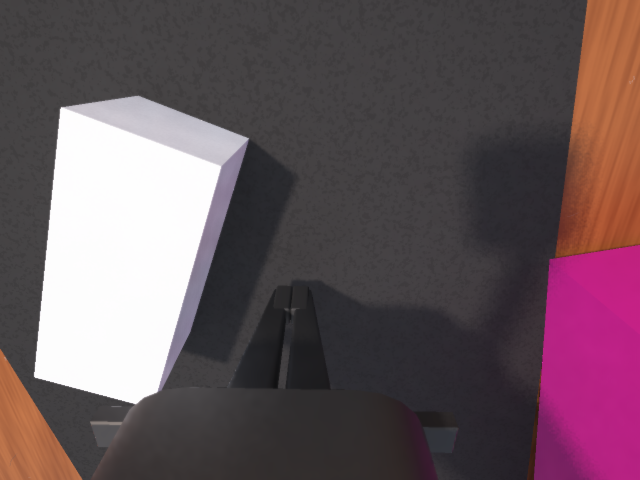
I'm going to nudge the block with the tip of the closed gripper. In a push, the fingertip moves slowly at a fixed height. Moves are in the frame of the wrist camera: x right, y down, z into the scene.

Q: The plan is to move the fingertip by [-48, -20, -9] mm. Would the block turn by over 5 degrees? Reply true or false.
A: false

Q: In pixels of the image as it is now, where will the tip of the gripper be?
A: [176, 247]

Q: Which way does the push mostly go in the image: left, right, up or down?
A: left
